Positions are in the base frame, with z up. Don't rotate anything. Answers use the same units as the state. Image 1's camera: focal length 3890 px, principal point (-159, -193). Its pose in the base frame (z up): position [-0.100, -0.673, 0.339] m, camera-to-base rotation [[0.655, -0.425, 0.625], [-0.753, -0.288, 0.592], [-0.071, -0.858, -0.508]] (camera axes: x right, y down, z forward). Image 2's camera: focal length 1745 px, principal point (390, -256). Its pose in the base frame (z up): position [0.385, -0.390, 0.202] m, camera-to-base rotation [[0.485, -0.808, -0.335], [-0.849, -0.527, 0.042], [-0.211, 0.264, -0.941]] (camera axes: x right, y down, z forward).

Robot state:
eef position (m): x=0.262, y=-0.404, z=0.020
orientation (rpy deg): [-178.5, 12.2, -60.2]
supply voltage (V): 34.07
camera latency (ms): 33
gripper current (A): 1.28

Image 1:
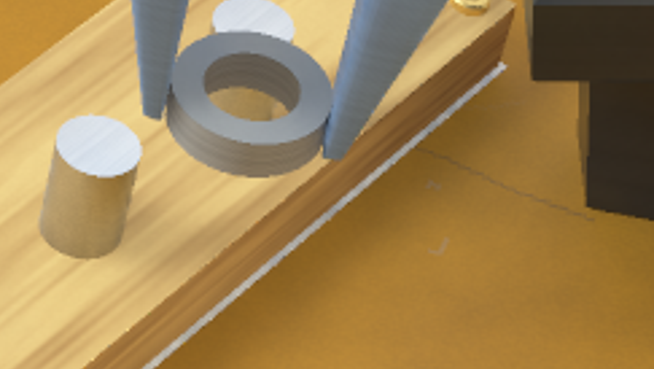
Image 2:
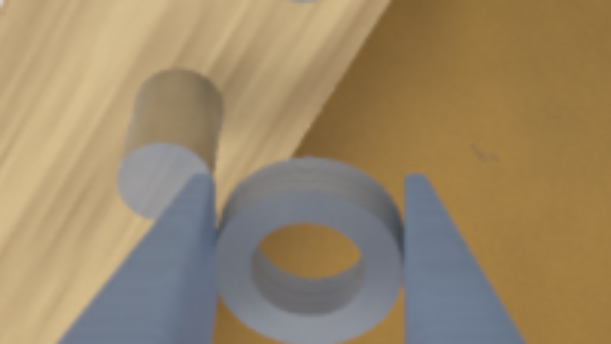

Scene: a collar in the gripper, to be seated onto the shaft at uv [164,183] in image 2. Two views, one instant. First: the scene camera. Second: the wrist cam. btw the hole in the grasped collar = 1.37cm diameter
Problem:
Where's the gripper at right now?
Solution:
x=0.262, y=-0.404, z=0.020
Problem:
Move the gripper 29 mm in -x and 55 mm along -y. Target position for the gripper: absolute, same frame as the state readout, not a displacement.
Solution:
x=0.233, y=-0.459, z=0.020
